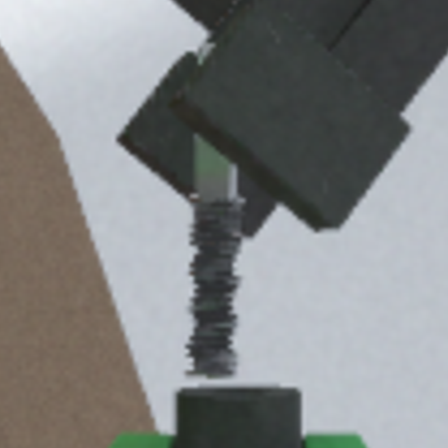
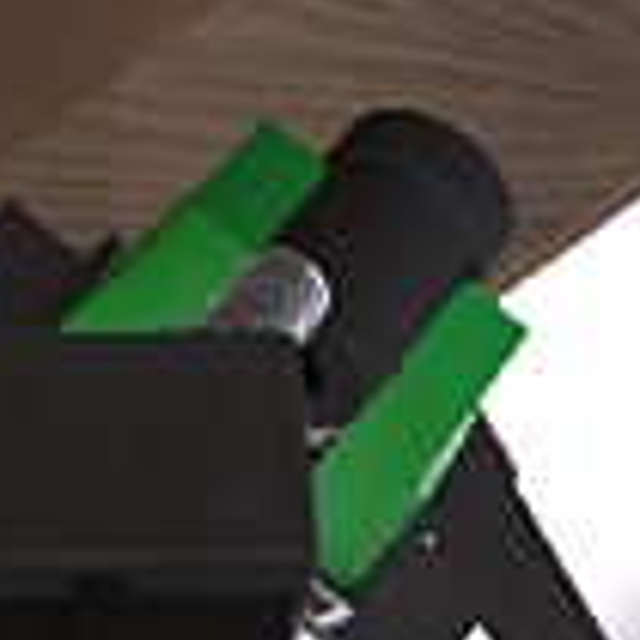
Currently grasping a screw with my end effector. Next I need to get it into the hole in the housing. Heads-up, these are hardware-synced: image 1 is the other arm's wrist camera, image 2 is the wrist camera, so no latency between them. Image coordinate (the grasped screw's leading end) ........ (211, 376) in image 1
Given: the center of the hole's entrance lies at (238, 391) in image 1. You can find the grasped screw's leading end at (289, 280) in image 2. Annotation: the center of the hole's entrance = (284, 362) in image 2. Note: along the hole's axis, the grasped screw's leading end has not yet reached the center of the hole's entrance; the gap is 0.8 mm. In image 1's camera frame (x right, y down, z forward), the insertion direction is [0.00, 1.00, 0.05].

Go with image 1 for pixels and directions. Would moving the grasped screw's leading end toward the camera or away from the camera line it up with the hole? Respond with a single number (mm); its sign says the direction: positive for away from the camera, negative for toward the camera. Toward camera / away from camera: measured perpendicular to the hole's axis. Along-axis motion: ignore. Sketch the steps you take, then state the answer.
Image 1: tip at (211, 376), hole at (238, 391)
Image 2: tip at (289, 280), hole at (284, 362)
Let g be the gap along the axis, d the offset away from image 1's camera, and s the offset to the right in image 1
s ≈ -3.6 mm
In image 1 it looks 2.0 mm out along the axis: 0.99 g + 0.1 d = 2.0
In image 2 it looks -5.5 mm out along the axis: 0.85 g - 0.52 d - 0.01 s = -5.5
Solving: g = 0.8 mm, d = 12.0 mm
=> -12.0

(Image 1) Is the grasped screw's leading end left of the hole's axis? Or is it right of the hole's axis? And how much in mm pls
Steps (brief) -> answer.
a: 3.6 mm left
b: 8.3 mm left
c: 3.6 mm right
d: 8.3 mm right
Tip at (211, 376), hole at (238, 391)
Gap along the axis ≈ 0.8 mm
Pushed straight in, it lands at (211, 382)
Its miss has a component of 27.0 px left
Scale that way ≈ 7.44 px/mm
Offset = 27.0 / 7.44 = 3.6 mm
=> a

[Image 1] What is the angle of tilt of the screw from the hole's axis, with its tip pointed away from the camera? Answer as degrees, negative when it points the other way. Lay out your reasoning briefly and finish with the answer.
If it were straight, the screw would be seen about 85° from end-on
It's seen about 87° from end-on
Its rear end leans 87 - 85 = 2° away from the camera, so its tip points toward the camera
=> -2

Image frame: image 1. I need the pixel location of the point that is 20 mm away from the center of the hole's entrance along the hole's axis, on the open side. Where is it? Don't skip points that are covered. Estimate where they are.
(238, 236)

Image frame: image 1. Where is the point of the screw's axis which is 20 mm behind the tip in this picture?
(216, 233)

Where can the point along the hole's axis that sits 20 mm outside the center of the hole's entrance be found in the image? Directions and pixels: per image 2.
(151, 519)

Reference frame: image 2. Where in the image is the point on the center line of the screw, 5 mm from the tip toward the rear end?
(258, 320)

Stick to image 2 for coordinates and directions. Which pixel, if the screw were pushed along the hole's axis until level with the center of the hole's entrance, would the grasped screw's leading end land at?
(295, 274)

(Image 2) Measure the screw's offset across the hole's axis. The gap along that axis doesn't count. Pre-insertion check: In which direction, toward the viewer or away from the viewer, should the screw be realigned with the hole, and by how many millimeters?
Away from the viewer, 11.8 mm

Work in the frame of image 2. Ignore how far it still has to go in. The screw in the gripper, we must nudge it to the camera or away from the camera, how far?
Away from the camera, 11.8 mm.

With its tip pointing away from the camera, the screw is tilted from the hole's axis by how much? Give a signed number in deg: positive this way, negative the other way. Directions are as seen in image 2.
2

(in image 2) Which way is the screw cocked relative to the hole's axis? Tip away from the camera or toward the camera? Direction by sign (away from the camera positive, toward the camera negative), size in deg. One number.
2
